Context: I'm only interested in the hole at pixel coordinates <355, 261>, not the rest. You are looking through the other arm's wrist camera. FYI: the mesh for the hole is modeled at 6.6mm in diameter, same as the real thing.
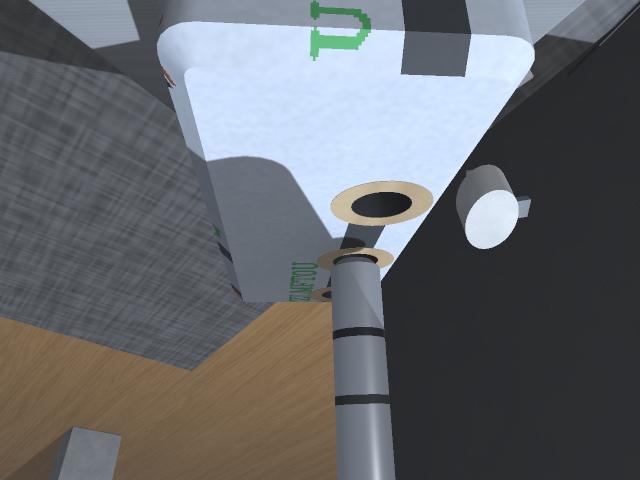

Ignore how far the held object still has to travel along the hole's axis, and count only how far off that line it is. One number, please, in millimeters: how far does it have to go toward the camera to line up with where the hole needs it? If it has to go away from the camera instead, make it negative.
-7.0 mm
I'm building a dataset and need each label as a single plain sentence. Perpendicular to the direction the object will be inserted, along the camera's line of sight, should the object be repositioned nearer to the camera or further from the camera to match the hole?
It should be repositioned further from the camera.
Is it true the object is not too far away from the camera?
Yes
